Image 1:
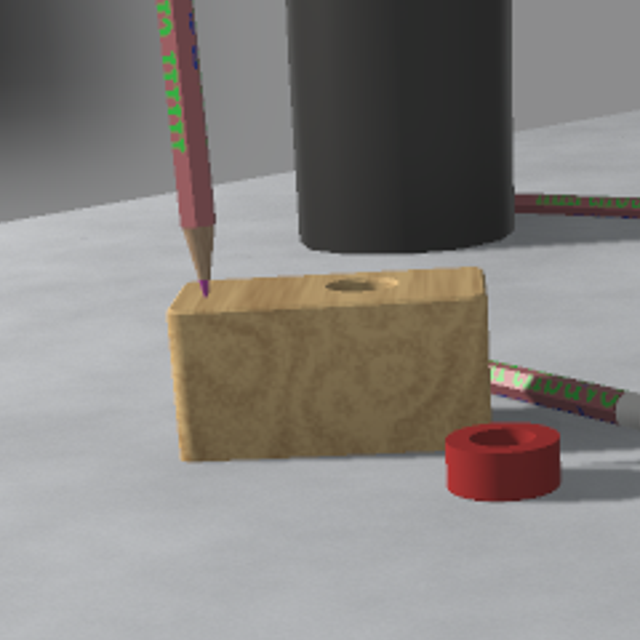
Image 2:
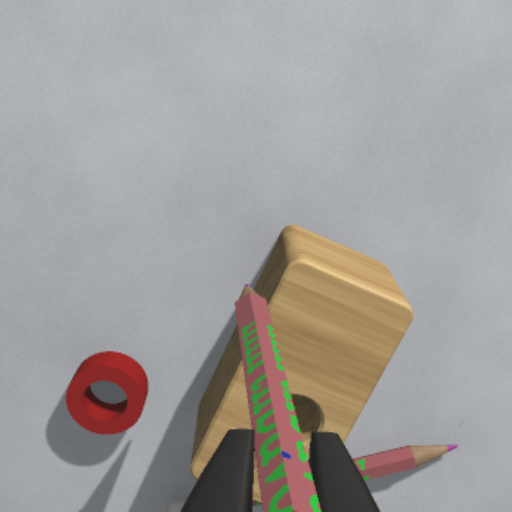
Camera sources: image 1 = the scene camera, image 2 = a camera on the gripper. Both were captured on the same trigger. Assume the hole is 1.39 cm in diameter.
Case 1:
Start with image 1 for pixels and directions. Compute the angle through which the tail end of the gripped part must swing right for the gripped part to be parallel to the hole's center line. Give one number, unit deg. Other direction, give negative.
1.2

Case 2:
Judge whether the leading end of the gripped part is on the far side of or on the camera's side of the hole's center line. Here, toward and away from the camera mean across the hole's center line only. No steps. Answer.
camera's side

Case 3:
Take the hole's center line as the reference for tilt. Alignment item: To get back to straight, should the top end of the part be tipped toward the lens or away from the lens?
The top end should be tipped 4.1° toward the lens.

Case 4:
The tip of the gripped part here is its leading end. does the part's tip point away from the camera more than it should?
no

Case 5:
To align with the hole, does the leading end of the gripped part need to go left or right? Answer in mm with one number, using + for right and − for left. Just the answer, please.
32

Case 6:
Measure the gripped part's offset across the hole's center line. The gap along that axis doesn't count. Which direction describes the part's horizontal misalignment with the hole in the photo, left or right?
Left

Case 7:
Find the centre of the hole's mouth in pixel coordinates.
[362, 284]

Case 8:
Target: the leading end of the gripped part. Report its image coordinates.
[206, 297]

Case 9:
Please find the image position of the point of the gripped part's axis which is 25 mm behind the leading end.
[192, 168]

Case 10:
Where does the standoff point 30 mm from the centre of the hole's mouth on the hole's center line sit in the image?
[353, 139]

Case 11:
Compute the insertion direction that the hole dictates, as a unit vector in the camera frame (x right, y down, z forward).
[0.06, 0.93, 0.35]

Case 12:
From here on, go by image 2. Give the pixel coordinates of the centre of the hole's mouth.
[293, 421]

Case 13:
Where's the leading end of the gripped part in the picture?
[246, 285]

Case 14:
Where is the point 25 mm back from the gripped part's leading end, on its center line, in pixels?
[255, 330]

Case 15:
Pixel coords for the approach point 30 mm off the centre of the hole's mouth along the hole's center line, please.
[302, 498]

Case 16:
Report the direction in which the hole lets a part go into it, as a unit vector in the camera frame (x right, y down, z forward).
[-0.02, -0.30, 0.95]

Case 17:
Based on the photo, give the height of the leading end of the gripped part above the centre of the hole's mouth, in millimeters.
4

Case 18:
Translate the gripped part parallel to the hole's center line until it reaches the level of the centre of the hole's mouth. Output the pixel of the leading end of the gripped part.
[246, 279]

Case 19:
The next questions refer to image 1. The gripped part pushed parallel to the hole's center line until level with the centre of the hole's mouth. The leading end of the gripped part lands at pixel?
[208, 316]

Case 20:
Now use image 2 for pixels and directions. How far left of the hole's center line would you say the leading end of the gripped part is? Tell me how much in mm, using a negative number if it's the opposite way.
9

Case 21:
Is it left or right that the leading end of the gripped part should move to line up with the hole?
right

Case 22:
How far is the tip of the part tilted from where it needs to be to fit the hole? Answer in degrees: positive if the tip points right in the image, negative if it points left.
-4.2°

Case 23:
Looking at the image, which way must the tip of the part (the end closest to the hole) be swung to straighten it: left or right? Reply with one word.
right

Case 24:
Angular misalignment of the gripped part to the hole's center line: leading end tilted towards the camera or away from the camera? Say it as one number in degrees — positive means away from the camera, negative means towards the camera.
-0.5
